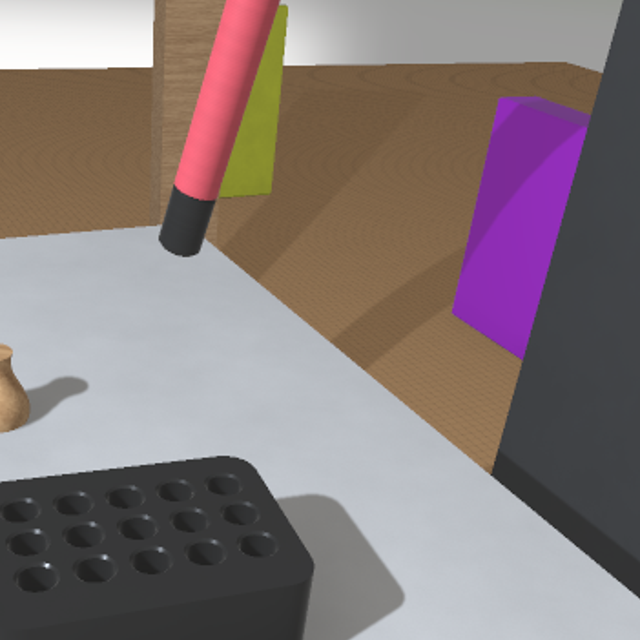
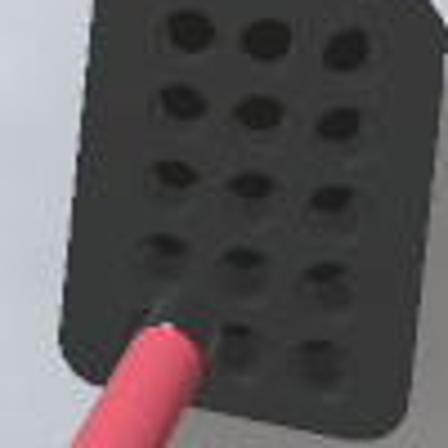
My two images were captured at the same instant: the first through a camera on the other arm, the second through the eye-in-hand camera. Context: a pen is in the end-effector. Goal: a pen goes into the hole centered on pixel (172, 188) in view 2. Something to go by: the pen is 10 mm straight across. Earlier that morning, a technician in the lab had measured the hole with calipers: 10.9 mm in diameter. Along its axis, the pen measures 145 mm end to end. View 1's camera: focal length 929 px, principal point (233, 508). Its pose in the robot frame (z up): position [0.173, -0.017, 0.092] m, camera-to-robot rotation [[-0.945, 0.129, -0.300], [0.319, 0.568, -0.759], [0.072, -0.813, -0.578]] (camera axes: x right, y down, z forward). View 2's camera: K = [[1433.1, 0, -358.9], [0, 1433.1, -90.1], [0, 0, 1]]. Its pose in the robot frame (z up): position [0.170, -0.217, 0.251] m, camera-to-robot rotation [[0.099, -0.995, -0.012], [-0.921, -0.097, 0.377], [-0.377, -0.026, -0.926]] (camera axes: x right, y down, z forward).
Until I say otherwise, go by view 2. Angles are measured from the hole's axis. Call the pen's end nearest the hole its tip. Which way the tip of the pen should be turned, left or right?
It should be turned to the left.

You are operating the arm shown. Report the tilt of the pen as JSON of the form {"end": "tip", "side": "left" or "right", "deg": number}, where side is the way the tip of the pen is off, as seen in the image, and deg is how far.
{"end": "tip", "side": "right", "deg": 10.4}

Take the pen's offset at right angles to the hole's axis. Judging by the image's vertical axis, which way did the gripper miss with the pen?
Down

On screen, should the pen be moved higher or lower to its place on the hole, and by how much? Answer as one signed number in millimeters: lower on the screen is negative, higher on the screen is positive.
+6.4 mm

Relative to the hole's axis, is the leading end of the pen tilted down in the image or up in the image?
Up
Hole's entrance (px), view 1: (151, 559)
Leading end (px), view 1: (178, 247)
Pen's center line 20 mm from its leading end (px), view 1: (203, 165)
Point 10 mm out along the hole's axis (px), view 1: (152, 531)
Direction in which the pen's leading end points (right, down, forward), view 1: [-0.31, 0.72, 0.62]
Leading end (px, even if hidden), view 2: (187, 320)
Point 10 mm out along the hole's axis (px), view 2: (170, 195)
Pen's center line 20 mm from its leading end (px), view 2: (156, 376)
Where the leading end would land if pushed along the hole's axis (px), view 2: (197, 220)
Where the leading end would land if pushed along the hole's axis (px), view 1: (166, 545)

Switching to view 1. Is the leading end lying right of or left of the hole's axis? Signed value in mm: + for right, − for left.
4.1

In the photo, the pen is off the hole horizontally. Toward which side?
The right side
